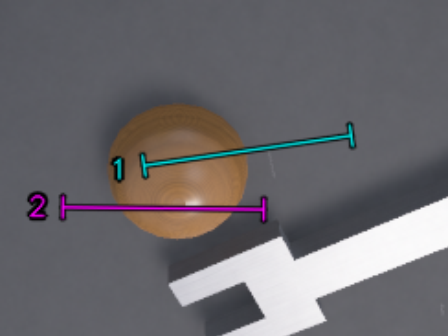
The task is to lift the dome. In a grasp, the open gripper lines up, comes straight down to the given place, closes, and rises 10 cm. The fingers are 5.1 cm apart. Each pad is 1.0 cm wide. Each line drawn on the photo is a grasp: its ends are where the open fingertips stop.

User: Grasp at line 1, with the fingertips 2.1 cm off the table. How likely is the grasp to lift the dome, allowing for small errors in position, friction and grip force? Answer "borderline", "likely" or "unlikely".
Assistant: unlikely
